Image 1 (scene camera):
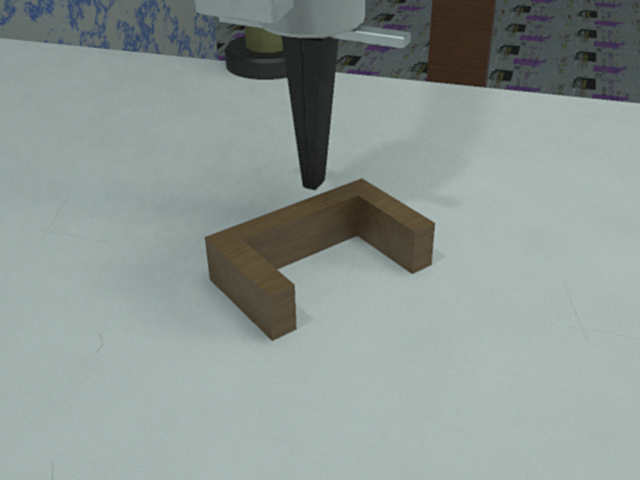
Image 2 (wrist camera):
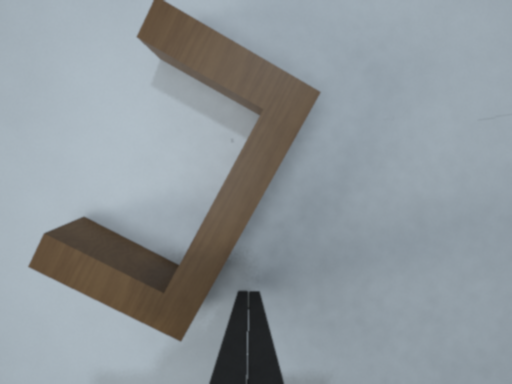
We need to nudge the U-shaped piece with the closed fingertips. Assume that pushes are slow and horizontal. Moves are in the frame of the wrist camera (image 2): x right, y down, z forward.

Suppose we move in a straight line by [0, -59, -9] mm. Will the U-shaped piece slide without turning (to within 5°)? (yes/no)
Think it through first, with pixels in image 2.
The push goes from [248, 305] to [248, 168].
In image 2, it goes mostly up.
The center of mass is at [198, 189]. Projected to the push's height, it's at [194, 192].
The push's line passes right of the center of mass.
Pushing up, right of the center of mass, turns it counterclockwise.
Answer: no
